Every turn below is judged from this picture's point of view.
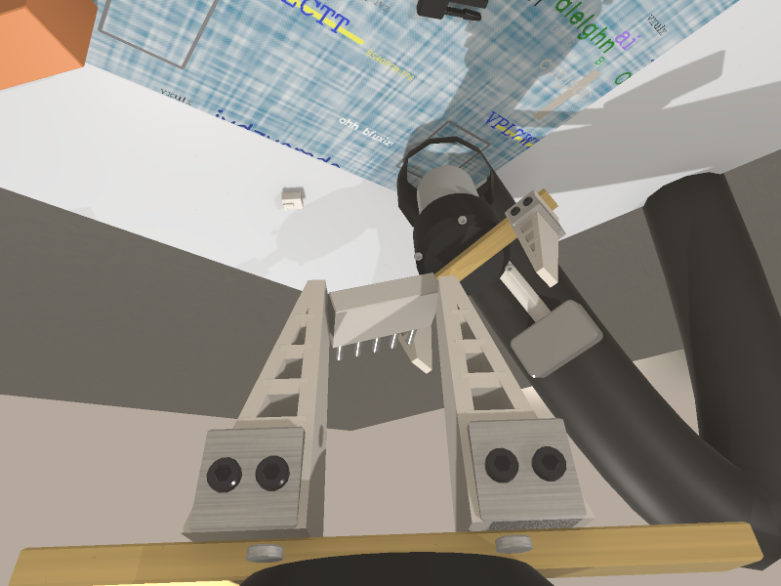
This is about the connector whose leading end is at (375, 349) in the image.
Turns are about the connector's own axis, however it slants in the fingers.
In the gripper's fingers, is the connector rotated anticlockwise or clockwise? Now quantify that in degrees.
anticlockwise, 17 degrees

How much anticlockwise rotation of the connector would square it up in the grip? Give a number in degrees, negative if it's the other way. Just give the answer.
-17
